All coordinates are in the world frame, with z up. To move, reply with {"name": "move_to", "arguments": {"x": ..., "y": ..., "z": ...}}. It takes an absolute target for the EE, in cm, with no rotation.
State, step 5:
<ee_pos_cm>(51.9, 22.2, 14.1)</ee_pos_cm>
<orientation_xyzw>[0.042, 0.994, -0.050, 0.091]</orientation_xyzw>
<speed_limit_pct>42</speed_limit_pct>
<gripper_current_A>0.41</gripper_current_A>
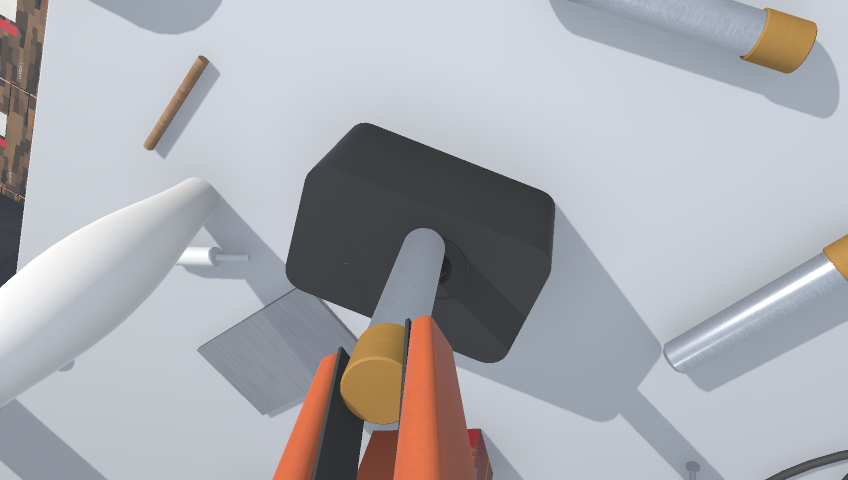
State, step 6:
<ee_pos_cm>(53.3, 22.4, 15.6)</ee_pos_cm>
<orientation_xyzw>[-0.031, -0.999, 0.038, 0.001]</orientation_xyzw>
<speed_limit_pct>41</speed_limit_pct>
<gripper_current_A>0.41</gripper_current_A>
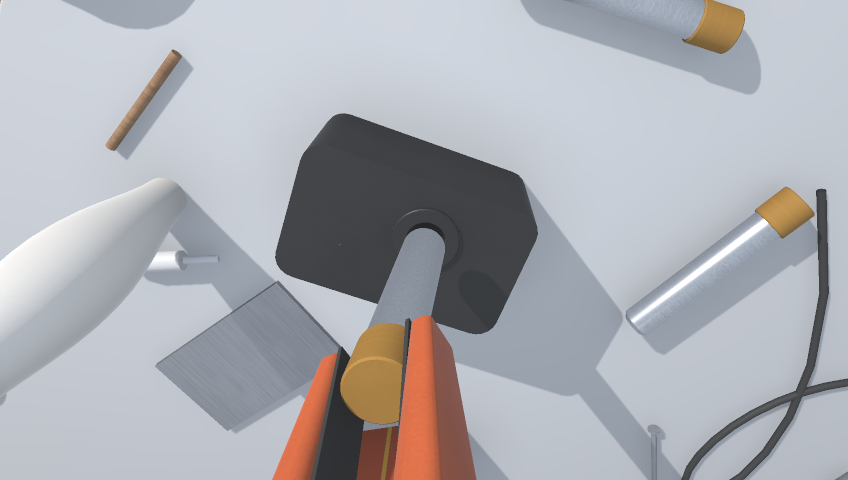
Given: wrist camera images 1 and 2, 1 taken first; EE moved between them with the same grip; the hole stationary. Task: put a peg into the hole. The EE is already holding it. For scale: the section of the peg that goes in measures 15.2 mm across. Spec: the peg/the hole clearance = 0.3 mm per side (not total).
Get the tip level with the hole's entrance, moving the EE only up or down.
{"name": "move_to", "arguments": {"x": 53.3, "y": 22.4, "z": 14.1}}
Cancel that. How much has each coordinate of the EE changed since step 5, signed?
(1.4, 0.2, 1.5)
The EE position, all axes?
(53.3, 22.4, 15.6)
